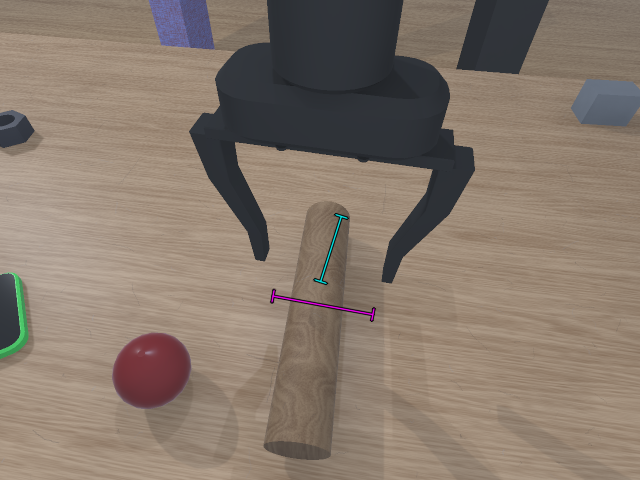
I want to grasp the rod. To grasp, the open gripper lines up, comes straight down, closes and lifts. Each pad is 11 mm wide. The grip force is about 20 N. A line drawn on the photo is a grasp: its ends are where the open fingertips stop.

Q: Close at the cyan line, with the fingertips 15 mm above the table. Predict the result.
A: A finger hits the rod on the way in.
